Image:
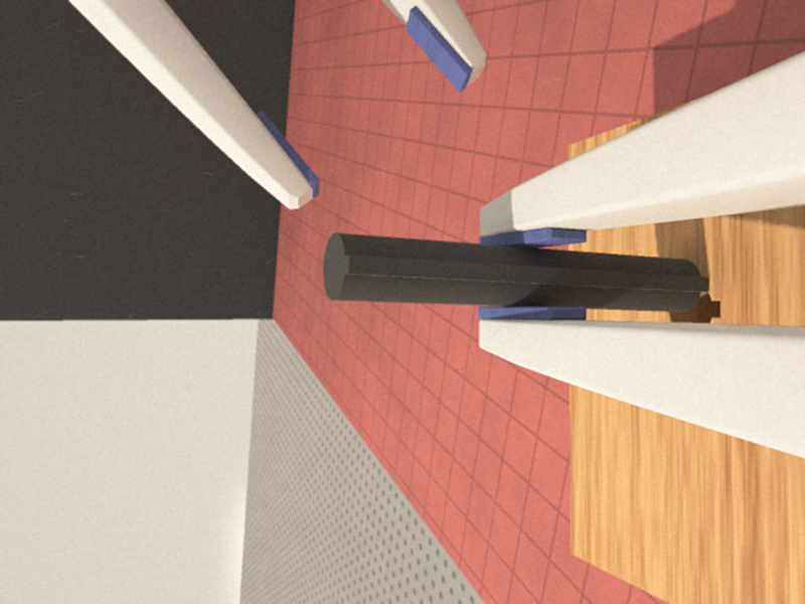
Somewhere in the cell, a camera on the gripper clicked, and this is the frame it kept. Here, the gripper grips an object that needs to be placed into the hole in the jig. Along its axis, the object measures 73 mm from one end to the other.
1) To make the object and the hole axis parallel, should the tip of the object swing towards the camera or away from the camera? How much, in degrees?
1° towards
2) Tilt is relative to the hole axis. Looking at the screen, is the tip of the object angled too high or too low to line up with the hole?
Too low
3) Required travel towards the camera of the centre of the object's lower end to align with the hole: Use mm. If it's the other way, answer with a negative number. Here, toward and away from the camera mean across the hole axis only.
+2
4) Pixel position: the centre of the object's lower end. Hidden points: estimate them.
x=680, y=285
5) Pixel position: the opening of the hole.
x=689, y=309
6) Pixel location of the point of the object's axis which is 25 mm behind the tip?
x=578, y=280
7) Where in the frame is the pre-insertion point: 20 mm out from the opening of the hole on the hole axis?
x=608, y=309
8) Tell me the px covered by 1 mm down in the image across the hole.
5.1
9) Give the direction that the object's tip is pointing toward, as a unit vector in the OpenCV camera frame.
[0.91, 0.03, 0.41]
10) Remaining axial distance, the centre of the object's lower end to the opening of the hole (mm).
0 mm
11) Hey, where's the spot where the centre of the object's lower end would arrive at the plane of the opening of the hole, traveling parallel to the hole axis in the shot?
x=681, y=285
